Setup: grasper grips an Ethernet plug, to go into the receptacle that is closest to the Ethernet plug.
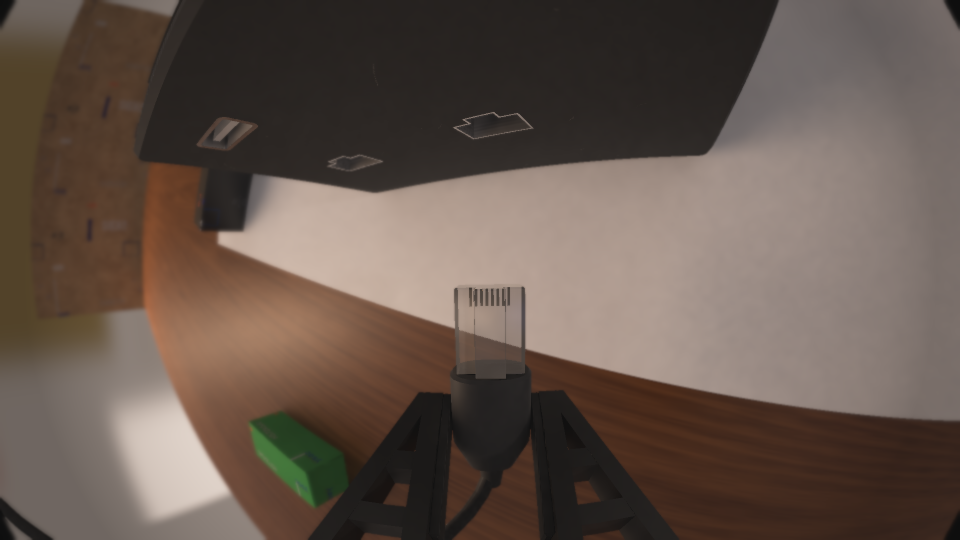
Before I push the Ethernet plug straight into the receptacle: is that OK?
Not yet. Roll the Ethernet plug 27° counterclockwise, as seen from its rear end. Shift the Ethernet plug 1 mm right and 1 mm farther from the camera. Then guide it straight in.
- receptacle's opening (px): (493, 126)
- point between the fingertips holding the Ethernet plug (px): (491, 400)
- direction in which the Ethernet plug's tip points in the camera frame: [-0.02, -1.00, -0.04]
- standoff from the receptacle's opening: 29 mm
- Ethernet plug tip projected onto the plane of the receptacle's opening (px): (486, 126)
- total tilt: 0°
